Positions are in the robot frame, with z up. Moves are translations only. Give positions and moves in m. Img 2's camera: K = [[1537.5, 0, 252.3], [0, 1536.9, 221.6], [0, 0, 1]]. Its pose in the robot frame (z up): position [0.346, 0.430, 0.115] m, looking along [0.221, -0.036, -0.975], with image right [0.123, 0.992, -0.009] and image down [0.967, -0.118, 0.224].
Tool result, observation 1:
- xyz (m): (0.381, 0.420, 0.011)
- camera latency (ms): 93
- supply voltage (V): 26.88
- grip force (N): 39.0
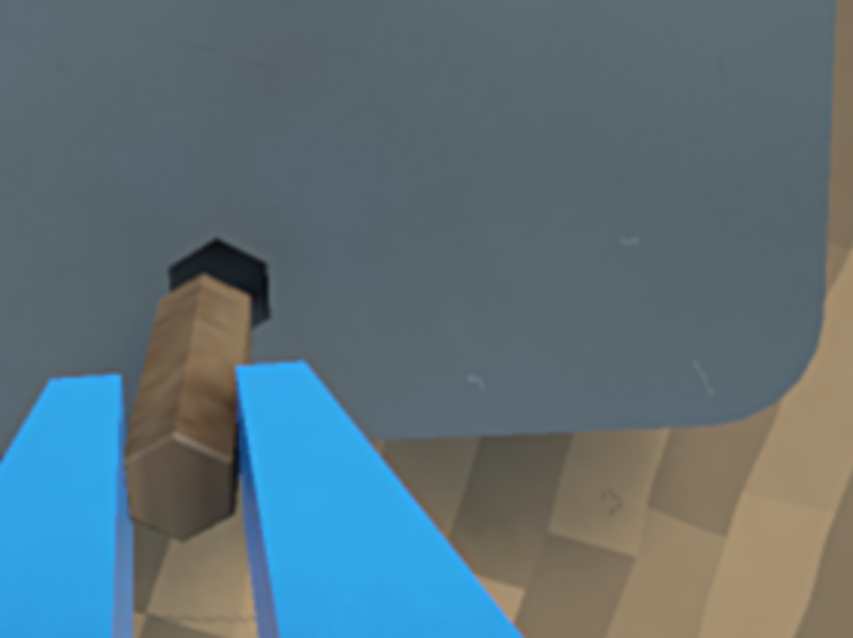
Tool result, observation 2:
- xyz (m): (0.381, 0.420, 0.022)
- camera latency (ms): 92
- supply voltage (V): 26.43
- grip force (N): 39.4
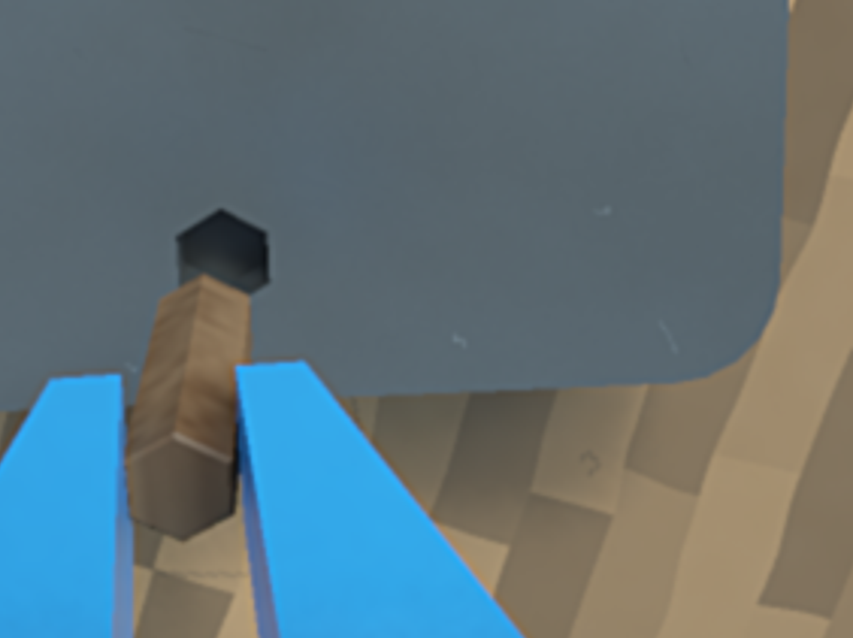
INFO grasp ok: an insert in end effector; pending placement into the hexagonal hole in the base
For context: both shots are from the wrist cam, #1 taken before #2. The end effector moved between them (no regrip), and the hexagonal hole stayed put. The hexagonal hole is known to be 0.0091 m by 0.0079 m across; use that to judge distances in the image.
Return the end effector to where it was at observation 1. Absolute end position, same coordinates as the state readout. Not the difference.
(0.381, 0.420, 0.011)
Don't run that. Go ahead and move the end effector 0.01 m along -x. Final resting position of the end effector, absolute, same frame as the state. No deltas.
(0.371, 0.420, 0.022)
